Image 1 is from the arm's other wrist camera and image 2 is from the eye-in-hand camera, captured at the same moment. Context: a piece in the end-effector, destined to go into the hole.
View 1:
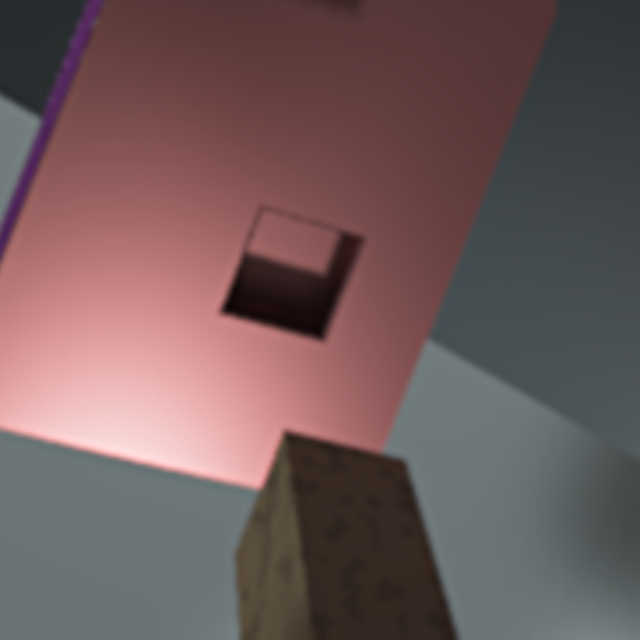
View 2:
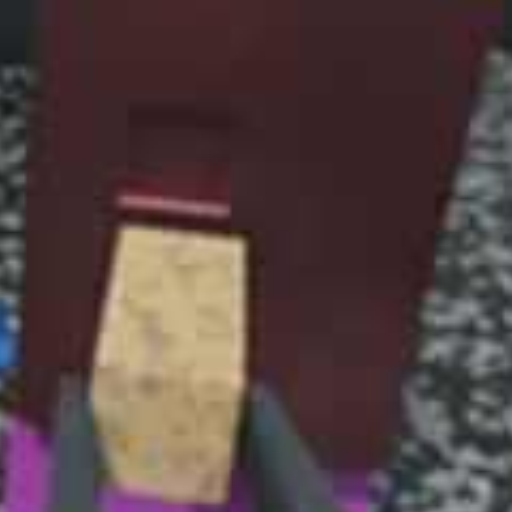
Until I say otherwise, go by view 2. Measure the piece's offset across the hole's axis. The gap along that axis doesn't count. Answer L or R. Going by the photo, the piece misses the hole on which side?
R

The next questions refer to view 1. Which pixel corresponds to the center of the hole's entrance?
(293, 275)

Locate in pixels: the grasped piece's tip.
(321, 505)

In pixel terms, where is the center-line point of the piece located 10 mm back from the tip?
(334, 583)

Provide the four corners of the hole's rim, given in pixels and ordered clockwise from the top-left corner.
(262, 210), (362, 239), (323, 338), (222, 311)

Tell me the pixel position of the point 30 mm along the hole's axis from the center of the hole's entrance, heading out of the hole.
(318, 406)

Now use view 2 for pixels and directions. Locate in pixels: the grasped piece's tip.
(175, 286)

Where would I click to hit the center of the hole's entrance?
(179, 156)

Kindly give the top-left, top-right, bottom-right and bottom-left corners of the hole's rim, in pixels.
(132, 101), (240, 112), (225, 210), (122, 198)

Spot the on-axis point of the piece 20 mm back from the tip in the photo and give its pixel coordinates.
(166, 370)

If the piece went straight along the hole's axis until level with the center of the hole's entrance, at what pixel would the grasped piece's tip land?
(189, 151)

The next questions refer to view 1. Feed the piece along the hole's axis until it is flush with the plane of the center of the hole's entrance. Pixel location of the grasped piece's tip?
(282, 279)
